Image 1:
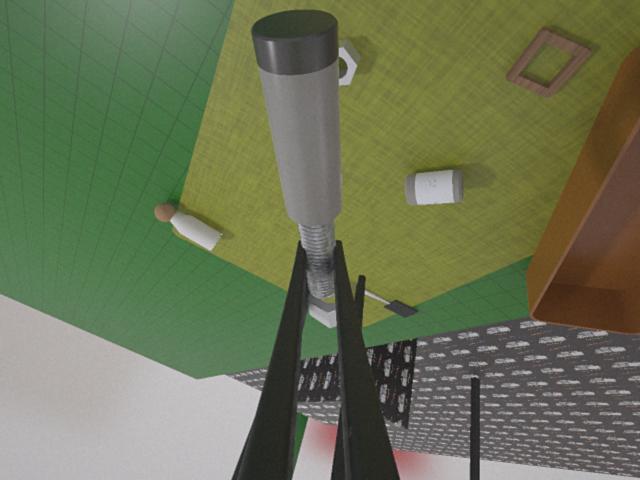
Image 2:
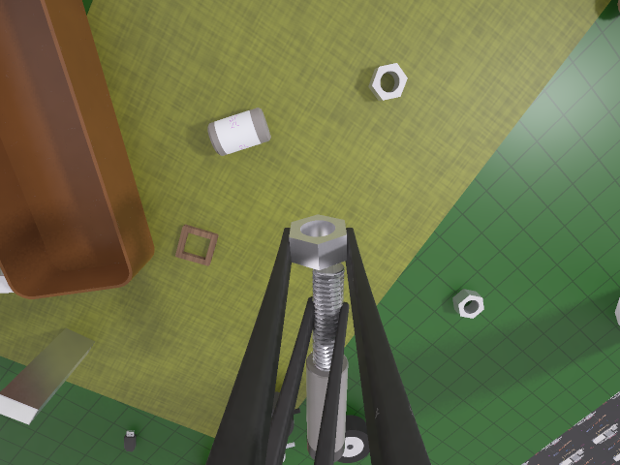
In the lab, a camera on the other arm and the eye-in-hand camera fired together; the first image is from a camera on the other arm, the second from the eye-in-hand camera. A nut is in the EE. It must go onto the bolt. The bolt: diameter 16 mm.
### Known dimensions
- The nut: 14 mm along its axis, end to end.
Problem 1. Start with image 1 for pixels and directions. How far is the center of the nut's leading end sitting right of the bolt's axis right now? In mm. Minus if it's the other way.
4.8
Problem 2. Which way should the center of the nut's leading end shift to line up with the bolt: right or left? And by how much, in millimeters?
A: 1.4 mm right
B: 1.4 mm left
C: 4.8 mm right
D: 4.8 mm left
D
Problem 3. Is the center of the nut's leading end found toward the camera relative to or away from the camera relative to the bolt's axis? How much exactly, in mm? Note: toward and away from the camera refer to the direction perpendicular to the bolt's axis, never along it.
0.7 mm away
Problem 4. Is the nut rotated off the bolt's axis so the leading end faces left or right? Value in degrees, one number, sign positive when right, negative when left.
-1
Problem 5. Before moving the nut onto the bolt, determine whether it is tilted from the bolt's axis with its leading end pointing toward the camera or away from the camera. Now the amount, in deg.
7° away
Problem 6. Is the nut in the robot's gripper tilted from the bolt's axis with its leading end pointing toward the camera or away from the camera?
away
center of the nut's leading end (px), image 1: (332, 291)
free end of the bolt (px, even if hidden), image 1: (323, 286)
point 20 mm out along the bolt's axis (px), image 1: (325, 306)
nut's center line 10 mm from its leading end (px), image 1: (333, 302)
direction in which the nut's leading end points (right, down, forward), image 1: [-0.10, -0.74, -0.67]
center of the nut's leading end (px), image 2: (319, 253)
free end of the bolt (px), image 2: (328, 266)
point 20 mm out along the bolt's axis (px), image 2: (328, 227)
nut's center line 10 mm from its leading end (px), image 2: (318, 235)
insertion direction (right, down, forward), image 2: [0.01, 0.92, 0.38]
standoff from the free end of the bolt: 6.1 mm
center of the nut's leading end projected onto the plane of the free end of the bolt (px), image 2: (319, 264)
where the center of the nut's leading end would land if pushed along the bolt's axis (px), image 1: (332, 285)
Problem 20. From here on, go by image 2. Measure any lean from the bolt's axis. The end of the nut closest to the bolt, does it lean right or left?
It leans right.
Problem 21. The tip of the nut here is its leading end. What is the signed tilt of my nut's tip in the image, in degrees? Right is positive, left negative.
3°
